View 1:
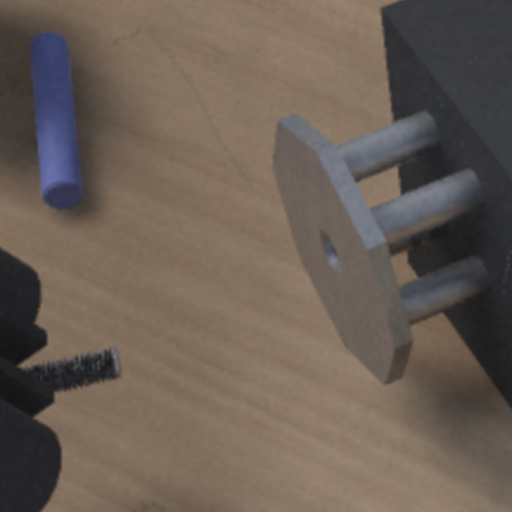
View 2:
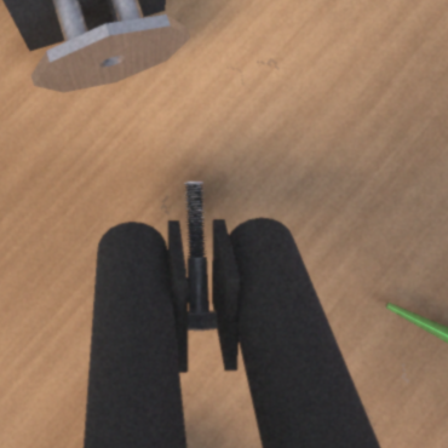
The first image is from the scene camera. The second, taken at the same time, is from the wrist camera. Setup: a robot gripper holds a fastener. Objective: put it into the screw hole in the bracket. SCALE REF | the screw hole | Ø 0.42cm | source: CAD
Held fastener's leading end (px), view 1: (118, 362)
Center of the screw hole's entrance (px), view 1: (330, 251)
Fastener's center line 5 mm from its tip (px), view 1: (74, 372)
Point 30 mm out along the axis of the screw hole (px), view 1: (95, 347)
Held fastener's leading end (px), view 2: (193, 182)
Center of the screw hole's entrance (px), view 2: (112, 61)
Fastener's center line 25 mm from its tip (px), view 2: (199, 316)
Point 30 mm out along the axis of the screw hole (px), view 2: (156, 199)
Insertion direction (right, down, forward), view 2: [-0.30, -0.93, 0.22]
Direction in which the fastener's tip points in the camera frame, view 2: [-0.03, -0.98, 0.18]
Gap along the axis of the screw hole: 29.4 mm
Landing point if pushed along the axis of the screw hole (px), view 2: (147, 43)
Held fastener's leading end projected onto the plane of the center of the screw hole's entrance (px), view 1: (354, 264)
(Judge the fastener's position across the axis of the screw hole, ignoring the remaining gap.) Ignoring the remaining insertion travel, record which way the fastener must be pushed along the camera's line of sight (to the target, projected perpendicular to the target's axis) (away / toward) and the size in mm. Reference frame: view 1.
Away, 8.7 mm
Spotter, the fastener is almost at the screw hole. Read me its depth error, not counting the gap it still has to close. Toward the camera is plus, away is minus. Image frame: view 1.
+8.7 mm
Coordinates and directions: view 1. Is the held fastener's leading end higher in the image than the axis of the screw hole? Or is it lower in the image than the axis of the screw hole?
Lower
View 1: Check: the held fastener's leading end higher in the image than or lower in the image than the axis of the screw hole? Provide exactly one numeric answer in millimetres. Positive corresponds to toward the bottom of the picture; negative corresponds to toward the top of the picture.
2.5
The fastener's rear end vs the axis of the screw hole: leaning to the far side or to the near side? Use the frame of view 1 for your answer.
Far side
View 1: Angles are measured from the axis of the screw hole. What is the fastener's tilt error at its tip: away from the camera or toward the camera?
The tip is off by 13° toward the camera.
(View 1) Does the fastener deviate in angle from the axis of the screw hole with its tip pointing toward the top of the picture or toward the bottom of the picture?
Down
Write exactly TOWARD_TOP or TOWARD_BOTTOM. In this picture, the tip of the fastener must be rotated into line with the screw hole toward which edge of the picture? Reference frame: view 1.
TOWARD_TOP
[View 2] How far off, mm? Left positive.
-8.0 mm
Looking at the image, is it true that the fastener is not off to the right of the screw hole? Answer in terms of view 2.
No
